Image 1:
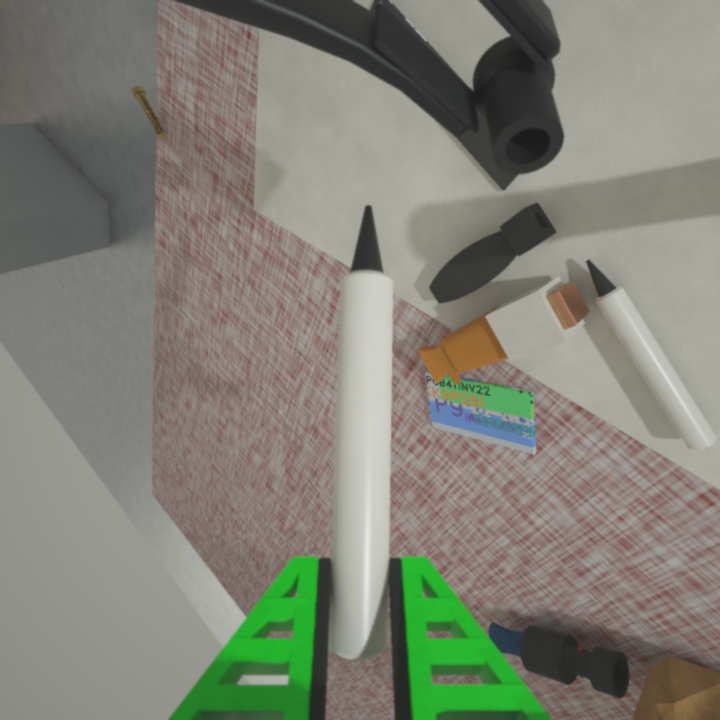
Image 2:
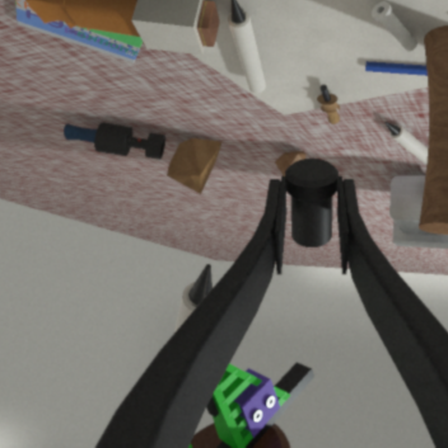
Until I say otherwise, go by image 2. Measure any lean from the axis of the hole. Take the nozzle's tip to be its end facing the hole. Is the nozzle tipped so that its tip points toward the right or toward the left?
Its tip points toward the right.

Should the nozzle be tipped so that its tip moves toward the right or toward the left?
Its tip should move toward the left.

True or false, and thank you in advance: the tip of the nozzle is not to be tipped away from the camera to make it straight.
False

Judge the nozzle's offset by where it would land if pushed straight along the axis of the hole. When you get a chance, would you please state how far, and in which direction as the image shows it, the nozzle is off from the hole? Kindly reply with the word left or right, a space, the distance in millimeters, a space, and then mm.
left 32 mm

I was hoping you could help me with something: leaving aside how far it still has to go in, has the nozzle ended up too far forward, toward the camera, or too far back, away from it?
forward

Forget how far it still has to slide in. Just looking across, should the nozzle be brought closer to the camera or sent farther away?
farther away

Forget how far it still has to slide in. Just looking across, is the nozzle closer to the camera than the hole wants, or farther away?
closer
